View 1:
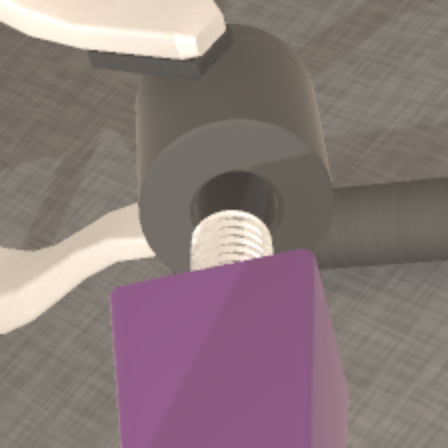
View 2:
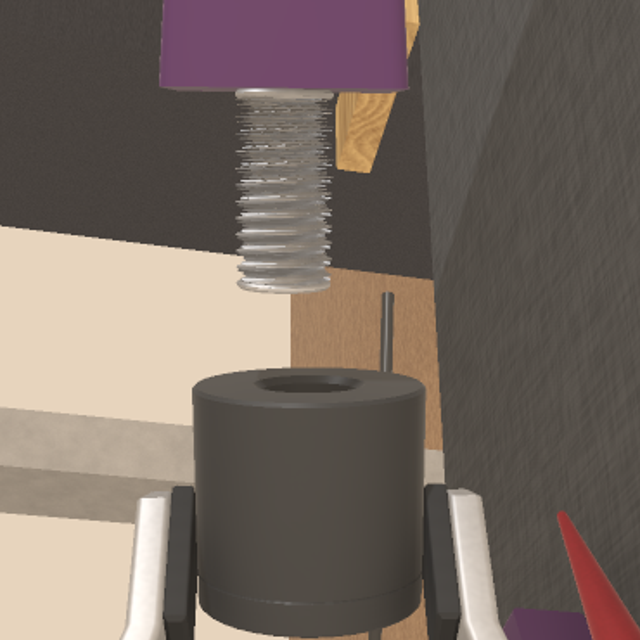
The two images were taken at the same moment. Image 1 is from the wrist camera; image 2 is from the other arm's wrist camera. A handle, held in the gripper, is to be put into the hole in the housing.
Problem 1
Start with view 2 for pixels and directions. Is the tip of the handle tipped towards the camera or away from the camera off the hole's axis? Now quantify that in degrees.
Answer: away, 3°
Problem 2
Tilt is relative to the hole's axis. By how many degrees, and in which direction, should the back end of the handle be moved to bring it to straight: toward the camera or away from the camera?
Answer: 3°, away from the camera
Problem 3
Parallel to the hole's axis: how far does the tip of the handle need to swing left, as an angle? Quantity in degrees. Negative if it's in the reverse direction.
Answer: -1
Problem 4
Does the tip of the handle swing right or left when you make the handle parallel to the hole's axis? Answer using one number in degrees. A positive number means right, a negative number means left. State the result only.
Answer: 1
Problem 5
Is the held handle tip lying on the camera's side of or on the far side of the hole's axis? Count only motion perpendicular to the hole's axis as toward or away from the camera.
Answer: camera's side
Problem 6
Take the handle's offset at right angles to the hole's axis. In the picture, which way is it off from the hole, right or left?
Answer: left
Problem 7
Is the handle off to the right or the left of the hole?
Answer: It's off to the left.
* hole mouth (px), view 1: (236, 210)
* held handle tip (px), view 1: (231, 242)
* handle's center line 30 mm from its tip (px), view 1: (234, 416)
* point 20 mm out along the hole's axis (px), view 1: (247, 309)
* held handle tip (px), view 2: (283, 287)
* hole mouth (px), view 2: (308, 383)
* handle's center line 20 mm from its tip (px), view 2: (284, 79)
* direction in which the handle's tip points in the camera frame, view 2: [-0.01, 0.95, 0.32]
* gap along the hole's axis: 10.1 mm
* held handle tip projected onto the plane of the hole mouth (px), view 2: (284, 384)
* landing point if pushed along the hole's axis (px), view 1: (226, 195)
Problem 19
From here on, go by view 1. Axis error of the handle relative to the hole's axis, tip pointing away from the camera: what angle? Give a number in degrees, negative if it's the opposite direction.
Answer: -1
